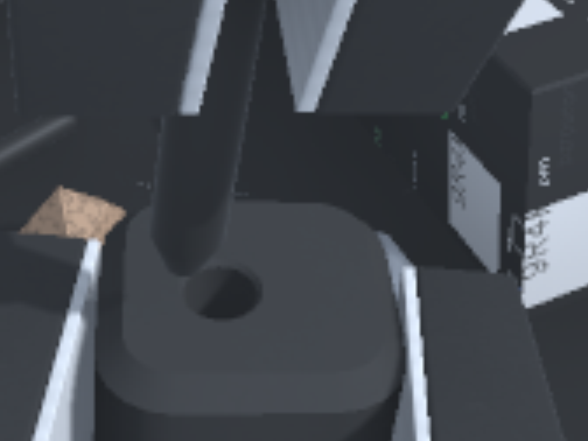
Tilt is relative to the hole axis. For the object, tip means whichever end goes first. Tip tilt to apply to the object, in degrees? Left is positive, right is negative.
-3°

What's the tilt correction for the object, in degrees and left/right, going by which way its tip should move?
3° right

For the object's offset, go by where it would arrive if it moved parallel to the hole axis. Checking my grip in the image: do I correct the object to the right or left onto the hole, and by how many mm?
Right, 3.3 mm

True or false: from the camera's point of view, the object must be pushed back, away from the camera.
True

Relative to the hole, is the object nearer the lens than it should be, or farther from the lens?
Nearer

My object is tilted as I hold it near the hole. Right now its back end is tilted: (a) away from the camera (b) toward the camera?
b

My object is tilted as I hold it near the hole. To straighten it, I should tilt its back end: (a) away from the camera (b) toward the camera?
a
